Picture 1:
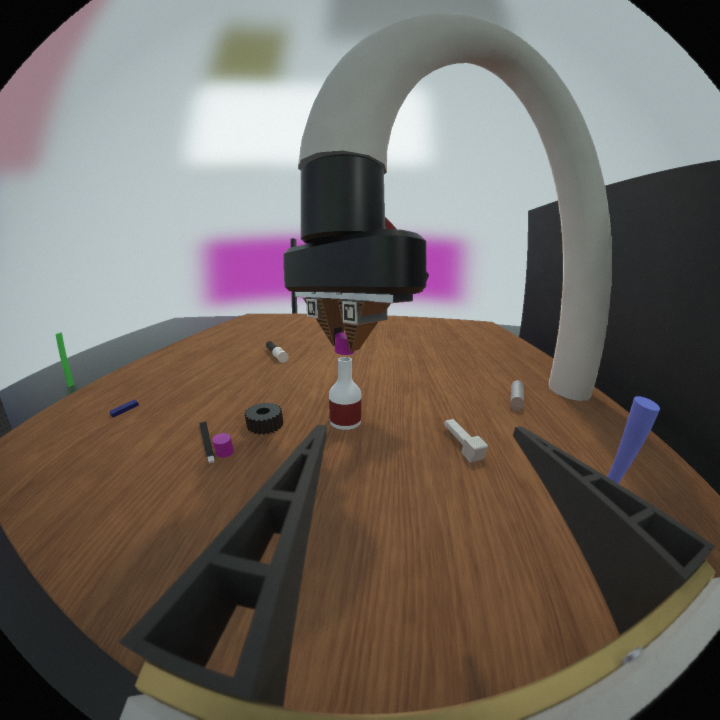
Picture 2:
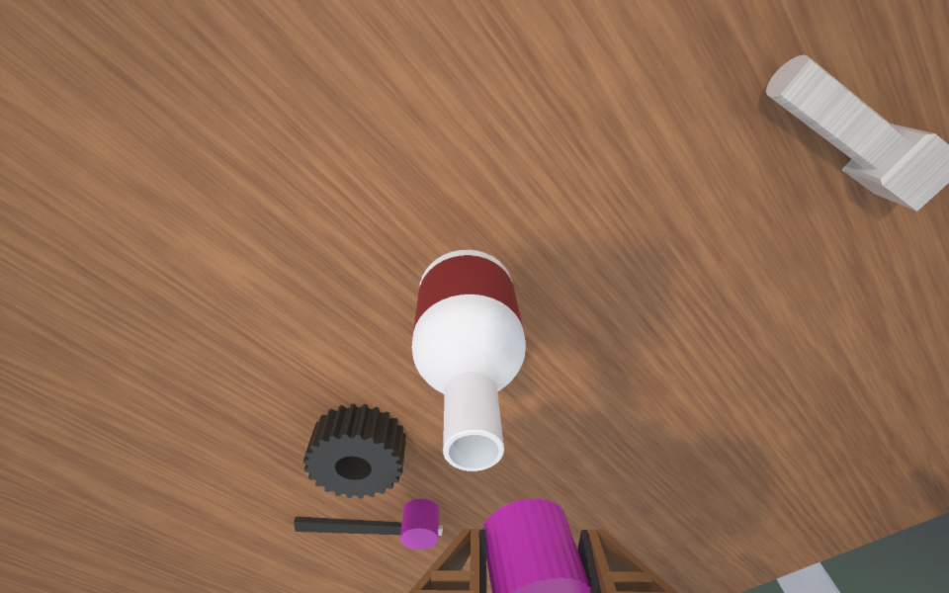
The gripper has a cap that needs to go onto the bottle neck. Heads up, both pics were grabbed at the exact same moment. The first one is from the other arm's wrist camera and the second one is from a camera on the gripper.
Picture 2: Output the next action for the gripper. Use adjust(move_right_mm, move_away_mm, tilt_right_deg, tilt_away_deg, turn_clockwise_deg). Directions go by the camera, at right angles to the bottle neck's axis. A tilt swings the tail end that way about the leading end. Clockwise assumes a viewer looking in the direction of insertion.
adjust(-8.8, -9.1, -6, -1, 0)
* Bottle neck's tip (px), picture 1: [344, 359]
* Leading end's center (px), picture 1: [344, 351]
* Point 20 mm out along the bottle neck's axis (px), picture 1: [344, 338]
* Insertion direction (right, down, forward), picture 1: [-0.01, 0.95, 0.32]
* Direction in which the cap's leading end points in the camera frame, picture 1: [-0.08, 0.91, 0.40]
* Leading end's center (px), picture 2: [523, 524]
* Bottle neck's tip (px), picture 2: [473, 452]
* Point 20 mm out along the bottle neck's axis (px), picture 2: [478, 545]
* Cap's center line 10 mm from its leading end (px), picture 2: [537, 577]
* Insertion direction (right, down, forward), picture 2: [-0.03, -0.53, 0.85]
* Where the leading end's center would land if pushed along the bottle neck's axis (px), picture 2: [517, 475]
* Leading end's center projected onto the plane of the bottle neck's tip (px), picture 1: [344, 363]
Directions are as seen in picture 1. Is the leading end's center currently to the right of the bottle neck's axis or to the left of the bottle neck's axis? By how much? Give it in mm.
Left, 0.4 mm
